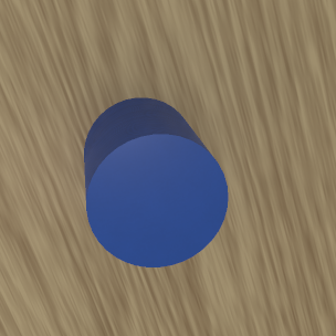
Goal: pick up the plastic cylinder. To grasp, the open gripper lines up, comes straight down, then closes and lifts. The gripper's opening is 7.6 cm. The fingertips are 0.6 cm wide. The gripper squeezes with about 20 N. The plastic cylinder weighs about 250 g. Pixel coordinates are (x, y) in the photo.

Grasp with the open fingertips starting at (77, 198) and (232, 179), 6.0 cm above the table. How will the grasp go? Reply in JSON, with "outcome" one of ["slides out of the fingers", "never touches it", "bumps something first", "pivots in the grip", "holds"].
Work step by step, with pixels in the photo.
Way in: clear.
The fingers overlap it by 2.8 cm from their tips.
Width at the pads: 6.3 cm
Once gripped, the pads press on it head-on.
Weight: about 250 g
Center of mass: (146, 175), 0.3 cm horizontally from the middle of where it's gripped
The pads can hold that.
Answer: {"outcome": "holds"}
